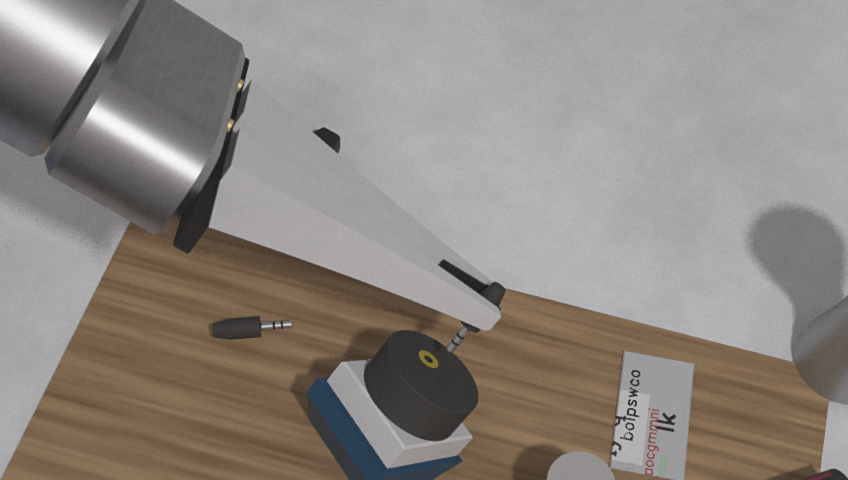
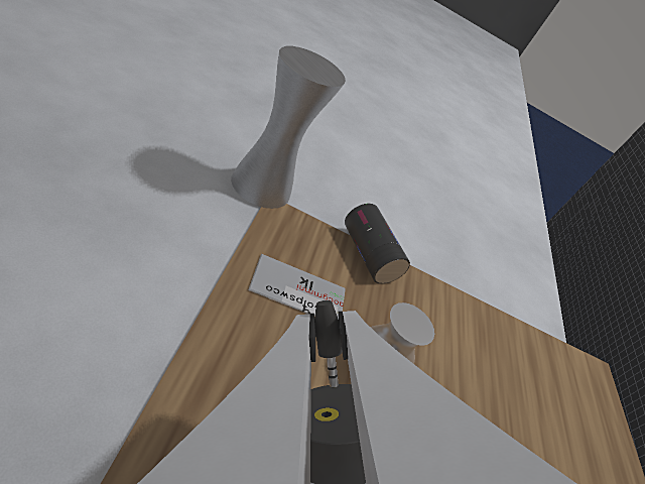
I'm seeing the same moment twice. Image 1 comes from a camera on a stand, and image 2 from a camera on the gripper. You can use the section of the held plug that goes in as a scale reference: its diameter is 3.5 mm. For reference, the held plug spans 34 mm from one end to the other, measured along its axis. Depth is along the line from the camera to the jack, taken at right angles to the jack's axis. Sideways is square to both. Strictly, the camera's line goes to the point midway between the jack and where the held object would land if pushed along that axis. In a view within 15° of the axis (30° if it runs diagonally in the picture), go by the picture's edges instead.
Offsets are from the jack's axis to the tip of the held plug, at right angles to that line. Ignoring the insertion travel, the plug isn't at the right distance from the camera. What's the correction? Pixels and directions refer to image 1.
Move it farther from the camera.
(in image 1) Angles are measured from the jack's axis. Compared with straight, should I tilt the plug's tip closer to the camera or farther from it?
Farther from the camera.
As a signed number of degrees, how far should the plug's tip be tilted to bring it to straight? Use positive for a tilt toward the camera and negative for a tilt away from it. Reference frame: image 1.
-3°
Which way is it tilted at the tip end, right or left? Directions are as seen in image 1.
right
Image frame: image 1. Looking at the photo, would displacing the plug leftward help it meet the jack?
Yes
